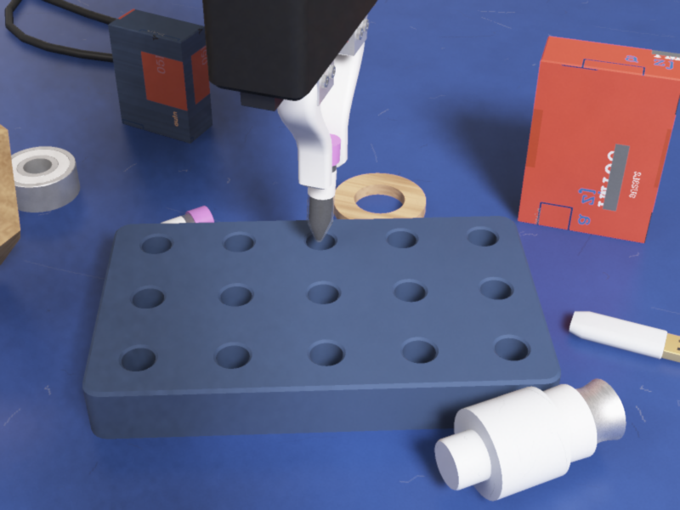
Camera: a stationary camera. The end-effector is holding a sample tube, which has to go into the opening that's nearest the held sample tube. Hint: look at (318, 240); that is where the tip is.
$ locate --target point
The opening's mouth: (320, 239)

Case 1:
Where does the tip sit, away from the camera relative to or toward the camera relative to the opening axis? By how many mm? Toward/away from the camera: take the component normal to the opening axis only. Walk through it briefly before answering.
Tip at (318, 240), opening at (320, 239)
Gap along the axis ≈ 4.7 mm
Pushed straight in, it lands at (318, 248)
Its miss has a component of 9.0 px toward the camera
Scale that way ≈ 1.35 px/mm
Offset = 9.0 / 1.35 = 6.7 mm
=> Toward, 6.7 mm

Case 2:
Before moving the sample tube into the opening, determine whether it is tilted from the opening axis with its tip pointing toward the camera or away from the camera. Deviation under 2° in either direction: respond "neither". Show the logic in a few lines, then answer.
Tip at (318, 240)
20 mm back along its center line: (320, 201)
If it were straight, that would be at (318, 203)
The difference has a component of 2.2 px away from the camera
At about 1.32 px/mm, that's 2.2 / 1.32 = 1.7 mm
Its upper end leans asin(1.7 / 20) = 5° that way, so its tip points toward the camera
=> Toward

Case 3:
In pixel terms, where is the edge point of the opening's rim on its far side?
(320, 231)

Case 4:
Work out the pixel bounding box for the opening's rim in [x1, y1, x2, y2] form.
[306, 231, 335, 248]

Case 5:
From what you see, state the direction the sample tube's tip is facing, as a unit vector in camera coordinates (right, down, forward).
[-0.06, 0.84, 0.54]
